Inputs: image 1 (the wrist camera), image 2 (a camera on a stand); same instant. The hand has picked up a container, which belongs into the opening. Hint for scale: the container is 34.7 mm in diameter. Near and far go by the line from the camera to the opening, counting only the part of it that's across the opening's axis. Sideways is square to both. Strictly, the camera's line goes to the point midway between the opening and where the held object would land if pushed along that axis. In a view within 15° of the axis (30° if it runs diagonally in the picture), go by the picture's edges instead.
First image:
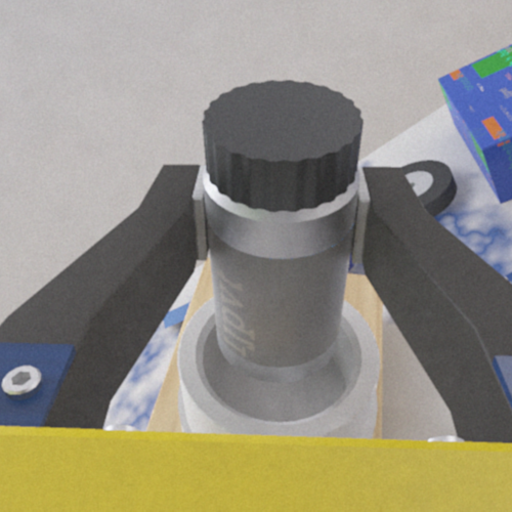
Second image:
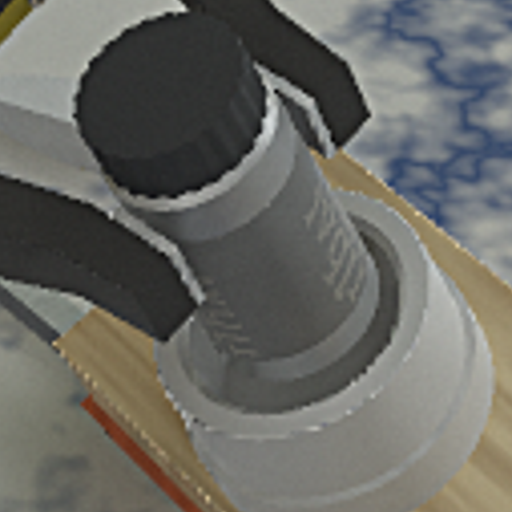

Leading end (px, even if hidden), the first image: [277, 335]
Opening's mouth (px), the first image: [278, 349]
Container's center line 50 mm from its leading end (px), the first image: [280, 198]
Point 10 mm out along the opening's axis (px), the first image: [278, 327]
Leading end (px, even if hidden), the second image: [297, 309]
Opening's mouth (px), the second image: [289, 309]
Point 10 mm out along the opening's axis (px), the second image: [271, 280]
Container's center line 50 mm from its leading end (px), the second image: [202, 155]
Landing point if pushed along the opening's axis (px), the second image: [301, 316]
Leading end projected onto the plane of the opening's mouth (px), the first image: [277, 340]
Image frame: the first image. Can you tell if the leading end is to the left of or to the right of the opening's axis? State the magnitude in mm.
0 mm
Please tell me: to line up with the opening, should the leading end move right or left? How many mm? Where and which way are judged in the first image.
0 mm
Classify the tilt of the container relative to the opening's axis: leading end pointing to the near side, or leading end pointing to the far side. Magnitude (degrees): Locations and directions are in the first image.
0 degrees
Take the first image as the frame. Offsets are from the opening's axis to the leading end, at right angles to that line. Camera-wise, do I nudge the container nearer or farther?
nearer
